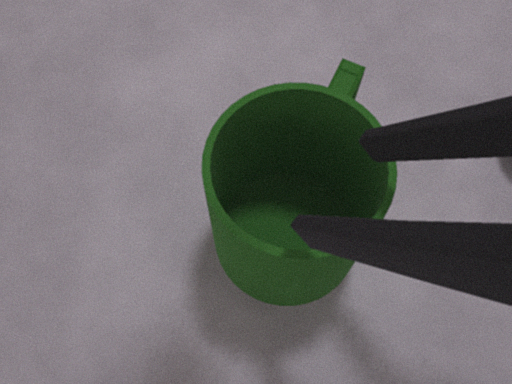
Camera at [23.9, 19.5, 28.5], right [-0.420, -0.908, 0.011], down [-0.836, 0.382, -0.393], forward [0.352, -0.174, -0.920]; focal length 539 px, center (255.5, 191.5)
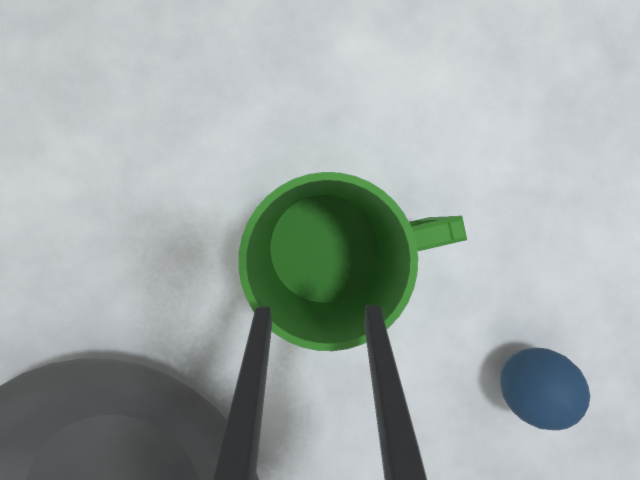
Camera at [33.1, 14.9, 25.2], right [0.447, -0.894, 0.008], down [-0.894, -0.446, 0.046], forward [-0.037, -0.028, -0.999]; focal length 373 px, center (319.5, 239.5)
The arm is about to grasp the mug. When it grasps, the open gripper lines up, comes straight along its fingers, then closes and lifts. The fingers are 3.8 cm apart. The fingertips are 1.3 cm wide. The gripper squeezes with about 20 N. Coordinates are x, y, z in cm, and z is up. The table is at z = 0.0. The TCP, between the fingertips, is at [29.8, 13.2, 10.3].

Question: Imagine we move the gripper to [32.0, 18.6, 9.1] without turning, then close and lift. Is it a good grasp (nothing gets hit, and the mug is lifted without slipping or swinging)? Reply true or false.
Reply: false

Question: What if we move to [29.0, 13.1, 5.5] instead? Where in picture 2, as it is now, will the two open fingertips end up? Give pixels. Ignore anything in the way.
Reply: [276, 307] and [347, 306]

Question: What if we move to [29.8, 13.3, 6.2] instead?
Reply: [280, 294] and [353, 294]

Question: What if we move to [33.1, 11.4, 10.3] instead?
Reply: [346, 263] and [440, 262]

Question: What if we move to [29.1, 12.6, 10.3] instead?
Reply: [276, 338] and [369, 337]
